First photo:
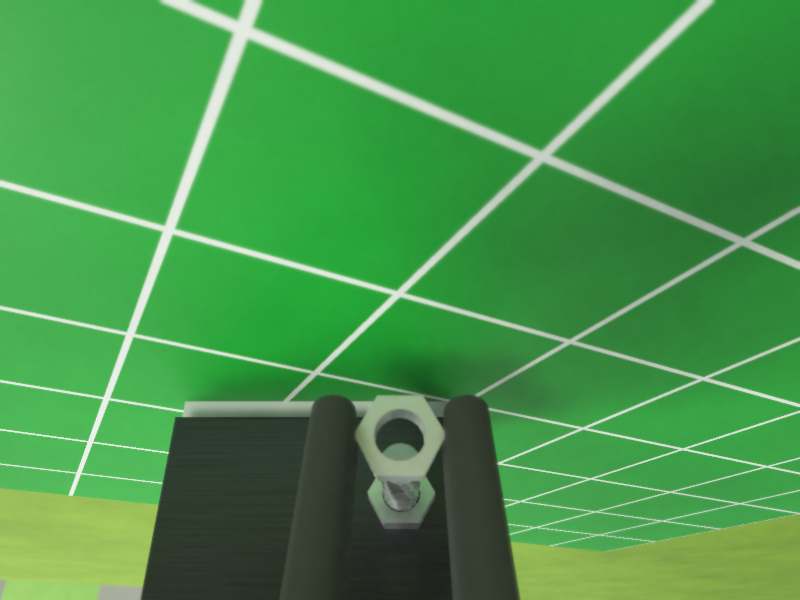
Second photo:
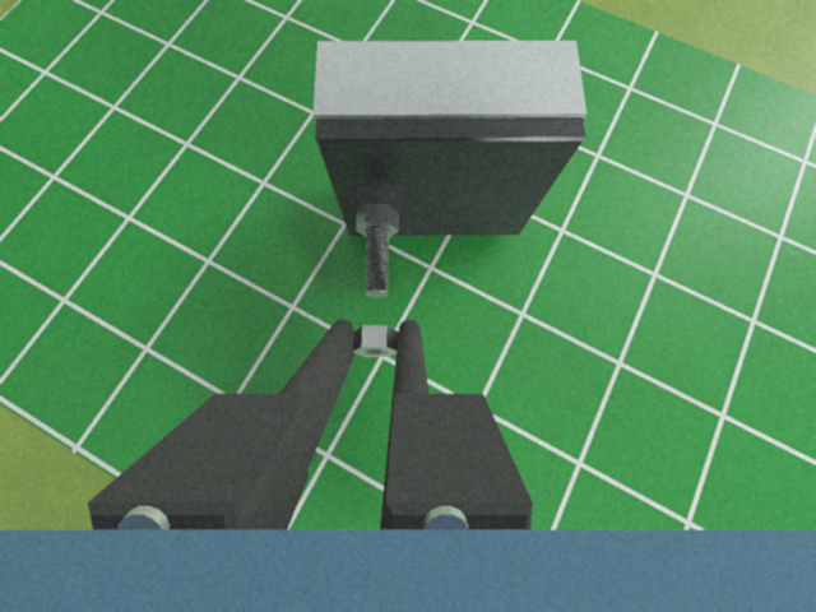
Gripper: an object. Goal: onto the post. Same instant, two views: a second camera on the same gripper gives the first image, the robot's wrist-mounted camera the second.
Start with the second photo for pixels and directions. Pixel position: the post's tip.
[376, 294]

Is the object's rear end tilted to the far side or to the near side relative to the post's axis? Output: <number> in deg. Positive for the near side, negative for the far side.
7.5

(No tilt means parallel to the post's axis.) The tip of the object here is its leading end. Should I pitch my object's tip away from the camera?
No.

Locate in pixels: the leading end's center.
[376, 331]

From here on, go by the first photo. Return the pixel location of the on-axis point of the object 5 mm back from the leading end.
[400, 437]

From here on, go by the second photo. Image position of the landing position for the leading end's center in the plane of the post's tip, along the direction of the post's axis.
[376, 294]

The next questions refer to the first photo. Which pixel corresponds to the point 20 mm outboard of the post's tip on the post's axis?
[399, 435]

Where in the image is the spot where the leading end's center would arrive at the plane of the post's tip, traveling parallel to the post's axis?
[400, 462]

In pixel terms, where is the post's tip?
[400, 462]

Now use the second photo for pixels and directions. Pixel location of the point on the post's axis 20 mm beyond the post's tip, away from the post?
[376, 342]

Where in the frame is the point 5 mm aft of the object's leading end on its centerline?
[375, 343]

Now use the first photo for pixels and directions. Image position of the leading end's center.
[400, 442]
